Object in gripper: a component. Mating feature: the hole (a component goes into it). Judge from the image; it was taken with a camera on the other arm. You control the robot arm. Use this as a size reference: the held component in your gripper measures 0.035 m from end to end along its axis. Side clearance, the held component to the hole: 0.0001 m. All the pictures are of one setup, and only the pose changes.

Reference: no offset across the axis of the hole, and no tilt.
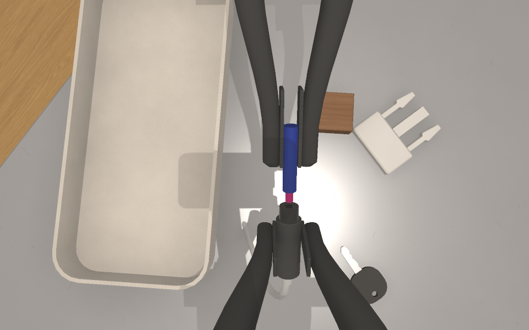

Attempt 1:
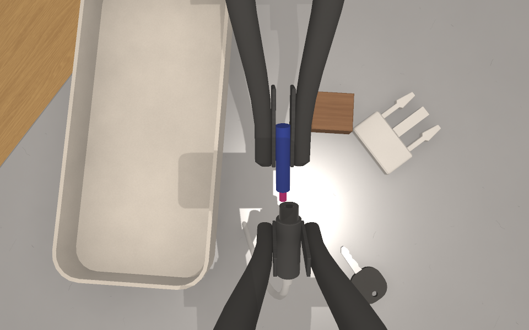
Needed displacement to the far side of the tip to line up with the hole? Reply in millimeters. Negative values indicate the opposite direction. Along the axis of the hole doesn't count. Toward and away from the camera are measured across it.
0.0

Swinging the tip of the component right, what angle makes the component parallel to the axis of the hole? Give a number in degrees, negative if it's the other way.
-1

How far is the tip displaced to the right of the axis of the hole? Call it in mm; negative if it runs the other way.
-2.8
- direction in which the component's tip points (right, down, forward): [0.02, 0.91, 0.42]

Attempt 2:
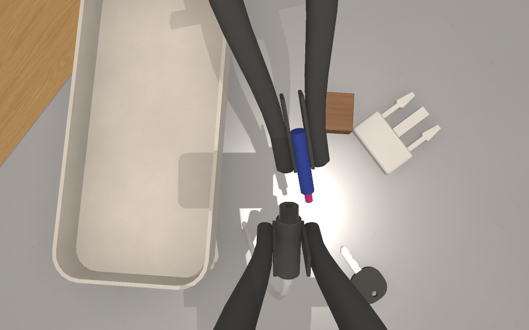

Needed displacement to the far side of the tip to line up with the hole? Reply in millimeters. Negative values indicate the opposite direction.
-3.8

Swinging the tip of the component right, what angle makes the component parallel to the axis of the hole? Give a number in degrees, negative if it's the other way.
-10

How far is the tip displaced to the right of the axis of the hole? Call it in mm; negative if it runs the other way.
9.0
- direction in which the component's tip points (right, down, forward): [0.18, 0.87, 0.46]

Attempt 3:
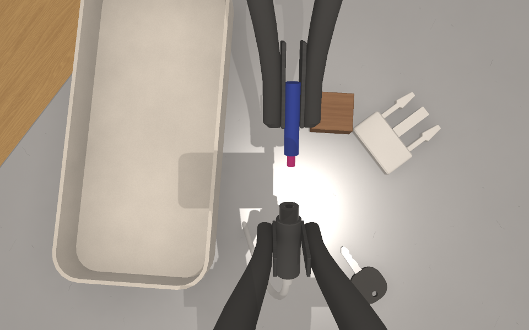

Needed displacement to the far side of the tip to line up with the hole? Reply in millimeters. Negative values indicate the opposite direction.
2.7

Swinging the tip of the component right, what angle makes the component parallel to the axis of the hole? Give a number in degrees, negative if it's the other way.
0

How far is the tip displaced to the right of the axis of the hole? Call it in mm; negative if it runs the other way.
0.4
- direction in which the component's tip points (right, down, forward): [0.00, 0.93, 0.37]

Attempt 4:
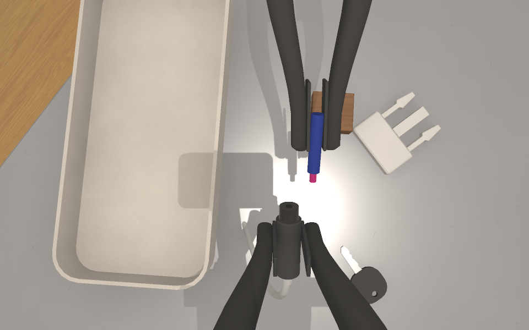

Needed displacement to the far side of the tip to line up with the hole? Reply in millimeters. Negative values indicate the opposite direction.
-25.3

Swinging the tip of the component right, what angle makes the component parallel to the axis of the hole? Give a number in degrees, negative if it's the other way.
1

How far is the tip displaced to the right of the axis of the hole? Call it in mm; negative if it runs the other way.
10.8
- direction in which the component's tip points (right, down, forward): [-0.02, 0.93, 0.37]
